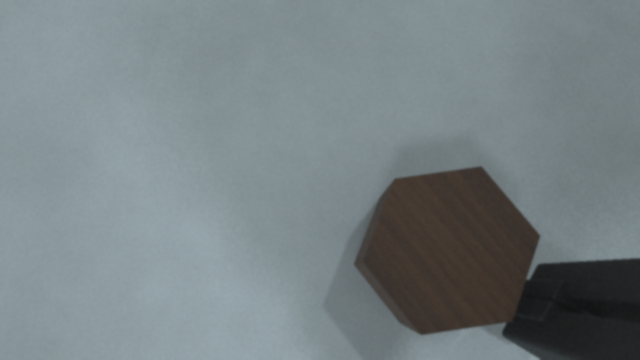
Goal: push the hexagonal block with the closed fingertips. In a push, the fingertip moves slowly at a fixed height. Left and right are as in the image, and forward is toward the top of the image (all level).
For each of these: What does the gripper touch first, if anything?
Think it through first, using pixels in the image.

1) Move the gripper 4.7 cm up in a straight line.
Path of the gripper's tip: (545, 313) to (622, 325)
Height above the table: 2.4 cm to 7.1 cm
Nothing is in the way.
Answer: Nothing
